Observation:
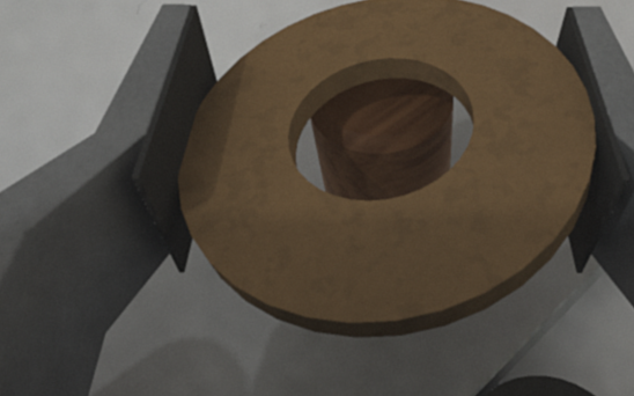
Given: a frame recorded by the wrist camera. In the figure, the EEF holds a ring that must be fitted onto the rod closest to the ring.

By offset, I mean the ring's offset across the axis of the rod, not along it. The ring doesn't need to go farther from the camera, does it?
Yes, it does.
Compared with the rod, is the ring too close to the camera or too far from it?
Too close
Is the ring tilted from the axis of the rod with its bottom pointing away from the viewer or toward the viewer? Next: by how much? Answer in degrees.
toward, 1 degree
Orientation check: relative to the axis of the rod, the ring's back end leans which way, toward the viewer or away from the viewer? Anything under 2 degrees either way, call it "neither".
neither
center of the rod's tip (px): (379, 87)
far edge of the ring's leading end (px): (374, 18)
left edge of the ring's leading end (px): (193, 169)
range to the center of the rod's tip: 10.2 cm
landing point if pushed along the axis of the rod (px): (386, 171)
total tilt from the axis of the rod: 6 degrees
